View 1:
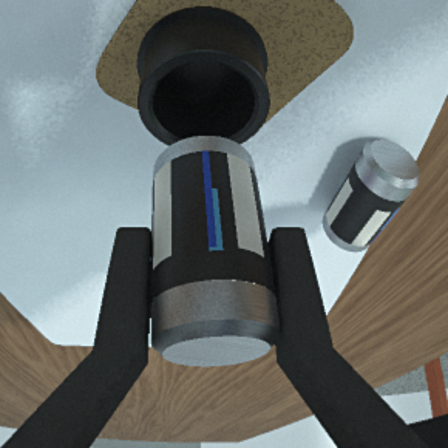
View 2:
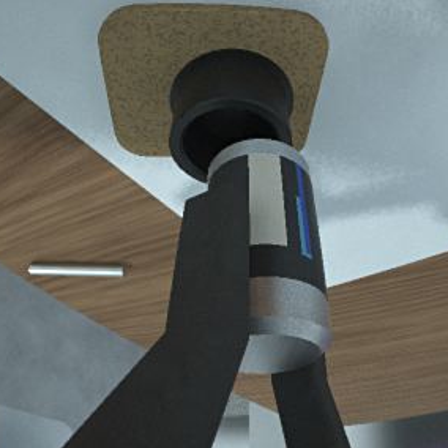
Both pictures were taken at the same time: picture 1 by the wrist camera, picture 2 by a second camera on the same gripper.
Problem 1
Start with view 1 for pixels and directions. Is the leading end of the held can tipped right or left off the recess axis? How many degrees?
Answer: left, 2.2 degrees

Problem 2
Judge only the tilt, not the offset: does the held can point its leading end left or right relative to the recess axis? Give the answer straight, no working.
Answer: left

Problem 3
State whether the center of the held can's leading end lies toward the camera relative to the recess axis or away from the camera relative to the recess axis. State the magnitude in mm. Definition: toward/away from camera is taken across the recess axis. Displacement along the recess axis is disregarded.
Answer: away, 8 mm

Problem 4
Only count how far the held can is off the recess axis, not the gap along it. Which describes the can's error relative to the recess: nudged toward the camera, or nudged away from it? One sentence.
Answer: It's nudged away from the camera.
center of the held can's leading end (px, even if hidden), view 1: (203, 166)
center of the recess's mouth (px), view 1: (203, 107)
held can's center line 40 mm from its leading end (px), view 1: (215, 337)
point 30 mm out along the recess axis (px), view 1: (206, 207)
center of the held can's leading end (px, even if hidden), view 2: (258, 172)
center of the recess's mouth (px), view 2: (230, 148)
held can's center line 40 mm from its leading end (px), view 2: (264, 340)
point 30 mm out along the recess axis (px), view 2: (228, 248)
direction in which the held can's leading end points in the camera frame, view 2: [0.00, -0.83, 0.56]
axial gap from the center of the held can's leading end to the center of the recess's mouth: 12 mm
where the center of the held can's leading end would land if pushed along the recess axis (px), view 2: (257, 137)
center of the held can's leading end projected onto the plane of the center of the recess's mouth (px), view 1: (202, 131)
